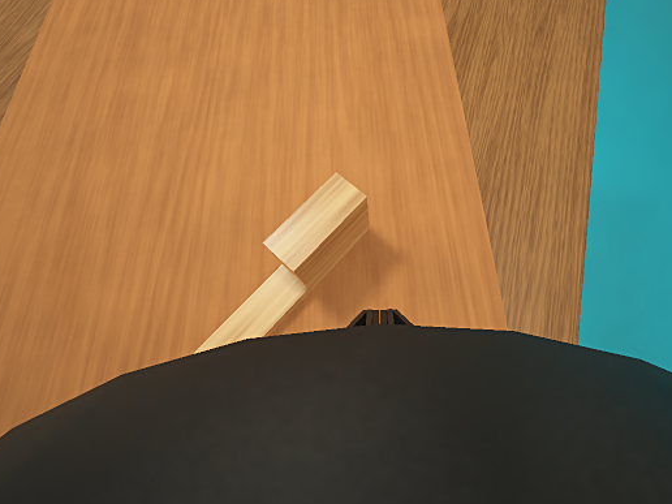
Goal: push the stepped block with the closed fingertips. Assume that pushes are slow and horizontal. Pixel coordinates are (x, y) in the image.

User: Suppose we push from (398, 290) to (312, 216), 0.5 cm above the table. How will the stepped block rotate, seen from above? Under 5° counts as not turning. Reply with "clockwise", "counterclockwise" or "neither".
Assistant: counterclockwise
